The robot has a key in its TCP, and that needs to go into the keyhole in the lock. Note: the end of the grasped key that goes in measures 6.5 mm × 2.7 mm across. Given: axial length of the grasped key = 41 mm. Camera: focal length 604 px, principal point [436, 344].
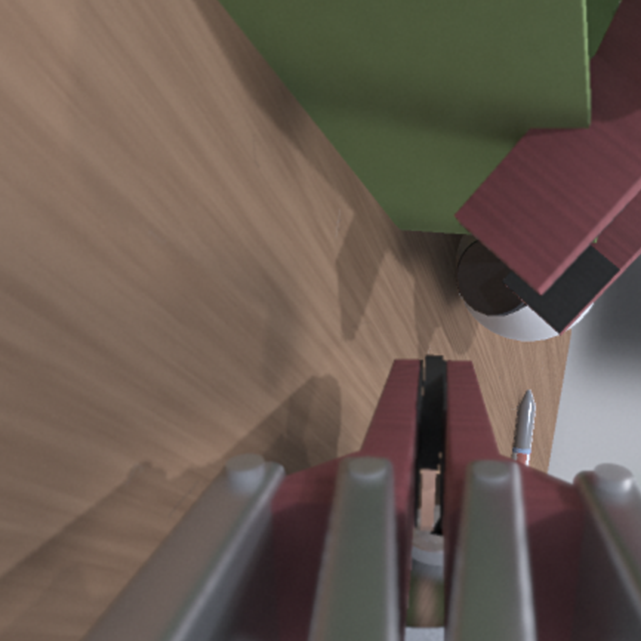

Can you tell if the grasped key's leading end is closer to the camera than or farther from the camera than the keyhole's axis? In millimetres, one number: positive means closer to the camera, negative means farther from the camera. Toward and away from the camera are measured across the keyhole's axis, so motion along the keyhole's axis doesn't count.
3
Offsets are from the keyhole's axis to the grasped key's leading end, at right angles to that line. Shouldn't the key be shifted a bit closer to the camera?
No
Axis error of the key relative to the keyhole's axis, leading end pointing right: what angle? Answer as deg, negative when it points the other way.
-1
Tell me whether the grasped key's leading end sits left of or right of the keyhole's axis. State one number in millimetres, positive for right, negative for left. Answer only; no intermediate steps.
-3
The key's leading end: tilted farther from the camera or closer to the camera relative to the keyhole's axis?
farther
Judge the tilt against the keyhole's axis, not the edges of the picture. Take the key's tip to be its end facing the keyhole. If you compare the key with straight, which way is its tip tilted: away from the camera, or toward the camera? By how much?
Away from the camera, 4 degrees
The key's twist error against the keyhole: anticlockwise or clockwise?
The twist error is anticlockwise.
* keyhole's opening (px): [441, 526]
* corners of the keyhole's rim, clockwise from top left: [439, 517], [453, 520], [443, 537], [429, 534]
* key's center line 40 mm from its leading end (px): [433, 365]
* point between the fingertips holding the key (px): [431, 411]
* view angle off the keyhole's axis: 56°
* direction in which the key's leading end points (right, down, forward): [-0.04, 0.93, 0.37]
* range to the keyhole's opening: 14.5 cm
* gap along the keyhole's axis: 1 mm
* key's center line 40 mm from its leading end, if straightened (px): [431, 359]
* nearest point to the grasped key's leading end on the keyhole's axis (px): [441, 521]
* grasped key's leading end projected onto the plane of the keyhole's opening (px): [426, 533]
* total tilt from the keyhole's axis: 4°
